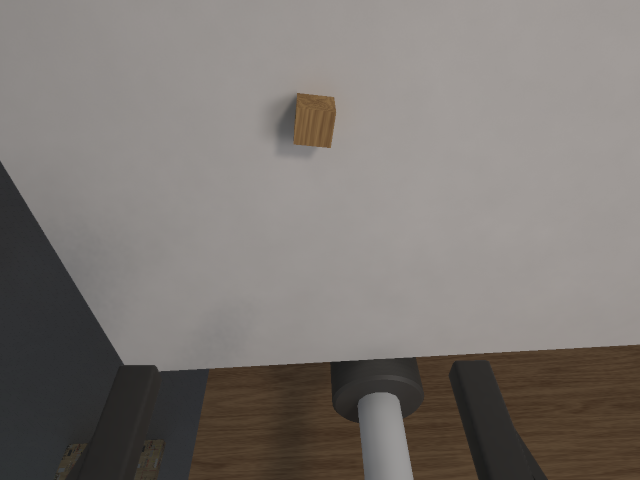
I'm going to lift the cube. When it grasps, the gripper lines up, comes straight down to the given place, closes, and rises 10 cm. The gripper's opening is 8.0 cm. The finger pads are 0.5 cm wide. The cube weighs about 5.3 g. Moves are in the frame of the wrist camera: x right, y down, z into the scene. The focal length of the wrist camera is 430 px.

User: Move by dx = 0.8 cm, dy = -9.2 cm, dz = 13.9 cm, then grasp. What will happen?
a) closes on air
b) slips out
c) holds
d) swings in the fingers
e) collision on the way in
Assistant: a

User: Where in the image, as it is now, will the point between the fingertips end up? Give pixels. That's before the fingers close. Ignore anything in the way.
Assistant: (327, 146)

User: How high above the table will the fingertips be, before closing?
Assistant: 0.2 cm

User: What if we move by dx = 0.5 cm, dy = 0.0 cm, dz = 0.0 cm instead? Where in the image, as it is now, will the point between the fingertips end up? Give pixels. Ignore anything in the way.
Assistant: (326, 370)
